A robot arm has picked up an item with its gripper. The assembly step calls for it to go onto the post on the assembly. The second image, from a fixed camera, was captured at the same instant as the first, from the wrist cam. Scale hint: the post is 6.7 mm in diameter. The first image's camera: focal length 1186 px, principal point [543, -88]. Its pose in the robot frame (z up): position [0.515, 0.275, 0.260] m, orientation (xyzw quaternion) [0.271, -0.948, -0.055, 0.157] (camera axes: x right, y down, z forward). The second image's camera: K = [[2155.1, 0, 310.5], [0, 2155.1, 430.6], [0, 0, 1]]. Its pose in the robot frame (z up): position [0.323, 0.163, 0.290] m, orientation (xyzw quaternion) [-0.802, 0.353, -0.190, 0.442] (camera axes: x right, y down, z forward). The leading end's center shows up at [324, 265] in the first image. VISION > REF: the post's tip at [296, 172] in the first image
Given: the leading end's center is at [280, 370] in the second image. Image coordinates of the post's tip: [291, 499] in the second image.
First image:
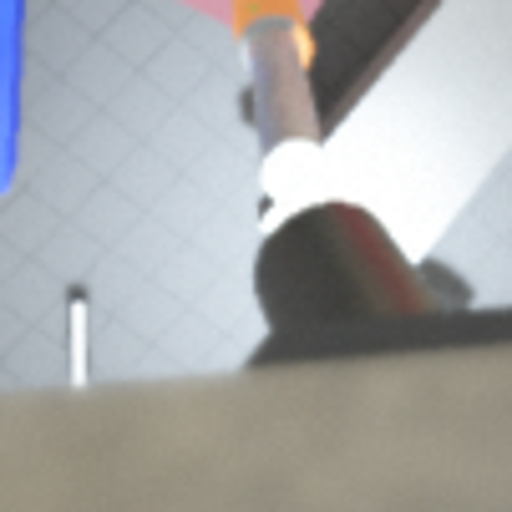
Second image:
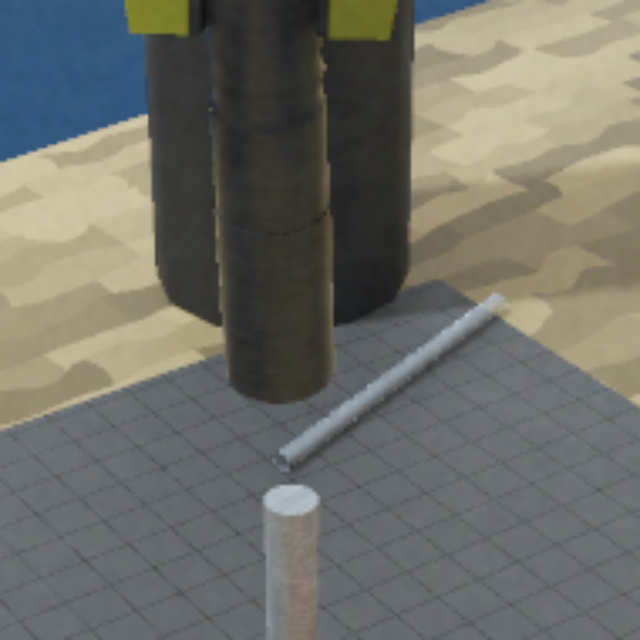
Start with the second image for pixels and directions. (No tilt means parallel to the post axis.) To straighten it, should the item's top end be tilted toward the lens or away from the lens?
Away from the lens, 9 degrees.

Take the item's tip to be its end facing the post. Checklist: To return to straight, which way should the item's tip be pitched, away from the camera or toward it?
The tip should be pitched 9° toward the camera.

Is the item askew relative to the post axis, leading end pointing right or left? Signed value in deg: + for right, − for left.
1

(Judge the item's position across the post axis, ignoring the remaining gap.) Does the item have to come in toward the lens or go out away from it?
out

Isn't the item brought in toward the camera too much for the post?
Yes

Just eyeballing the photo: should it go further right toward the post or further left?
It should go further right.

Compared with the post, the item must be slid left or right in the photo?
Right
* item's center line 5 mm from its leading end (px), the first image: [338, 290]
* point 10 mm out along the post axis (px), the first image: [303, 214]
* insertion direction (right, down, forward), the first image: [-0.27, -0.19, 0.94]
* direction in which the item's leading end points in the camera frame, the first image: [-0.41, -0.17, 0.89]
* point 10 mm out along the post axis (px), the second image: [290, 430]
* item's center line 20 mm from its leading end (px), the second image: [273, 231]
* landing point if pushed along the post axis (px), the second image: [282, 503]
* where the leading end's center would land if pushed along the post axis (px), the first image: [307, 179]
